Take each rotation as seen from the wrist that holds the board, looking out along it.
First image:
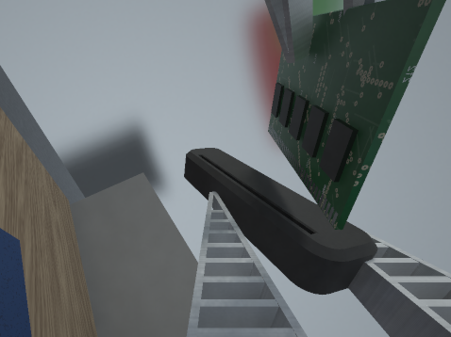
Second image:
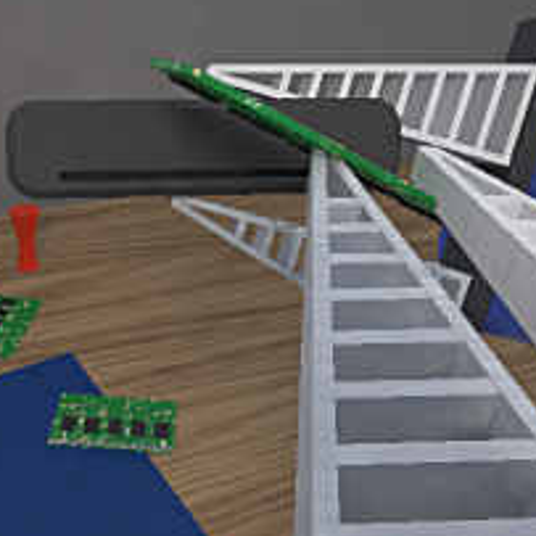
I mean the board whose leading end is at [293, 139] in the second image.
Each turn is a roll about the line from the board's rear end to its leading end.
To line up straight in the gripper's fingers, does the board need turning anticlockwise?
Yes
